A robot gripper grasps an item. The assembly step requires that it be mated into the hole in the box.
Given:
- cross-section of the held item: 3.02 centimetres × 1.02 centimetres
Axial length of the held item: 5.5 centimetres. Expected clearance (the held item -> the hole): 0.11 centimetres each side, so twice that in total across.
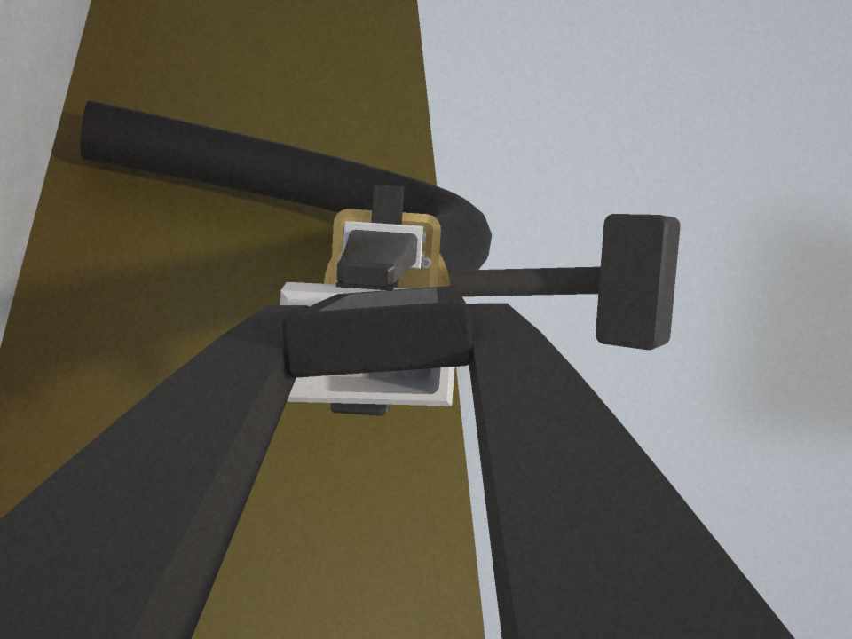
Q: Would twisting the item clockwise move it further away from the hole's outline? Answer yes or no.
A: No
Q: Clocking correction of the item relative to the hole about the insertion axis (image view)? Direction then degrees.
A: CW 8 deg
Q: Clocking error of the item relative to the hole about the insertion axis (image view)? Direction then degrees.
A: CCW 8 deg
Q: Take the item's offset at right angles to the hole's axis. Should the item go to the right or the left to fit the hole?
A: It should go to the left.
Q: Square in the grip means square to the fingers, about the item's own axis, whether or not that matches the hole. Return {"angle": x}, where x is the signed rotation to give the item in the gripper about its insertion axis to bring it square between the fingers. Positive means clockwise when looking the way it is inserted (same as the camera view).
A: {"angle": 3}
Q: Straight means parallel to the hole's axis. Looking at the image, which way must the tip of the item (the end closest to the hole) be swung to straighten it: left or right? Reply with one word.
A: left
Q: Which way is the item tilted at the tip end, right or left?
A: Right
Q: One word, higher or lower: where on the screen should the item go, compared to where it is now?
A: lower
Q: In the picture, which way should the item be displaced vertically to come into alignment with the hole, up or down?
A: Down
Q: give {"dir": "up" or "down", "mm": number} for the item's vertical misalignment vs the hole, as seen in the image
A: {"dir": "up", "mm": 19.9}
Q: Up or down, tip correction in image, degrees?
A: Up 4°
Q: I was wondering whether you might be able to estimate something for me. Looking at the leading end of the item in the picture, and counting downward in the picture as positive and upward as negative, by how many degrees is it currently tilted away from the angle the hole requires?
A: +4°
